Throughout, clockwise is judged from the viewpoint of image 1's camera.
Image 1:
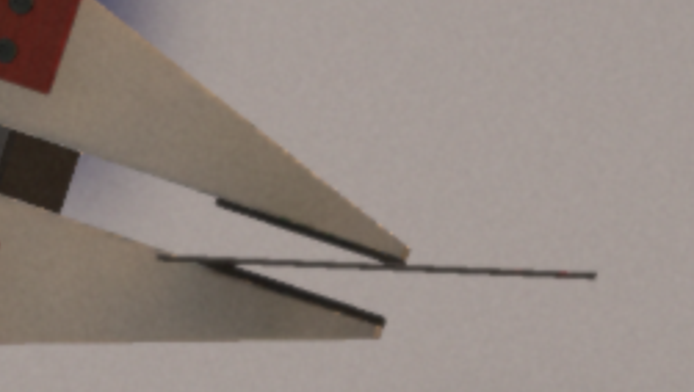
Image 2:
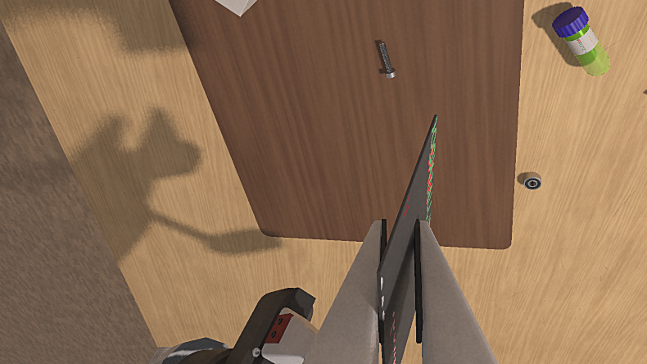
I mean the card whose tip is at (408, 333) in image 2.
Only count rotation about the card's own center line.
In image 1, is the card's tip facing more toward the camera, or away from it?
Toward

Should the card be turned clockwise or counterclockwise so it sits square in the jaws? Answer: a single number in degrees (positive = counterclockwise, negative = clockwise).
-16
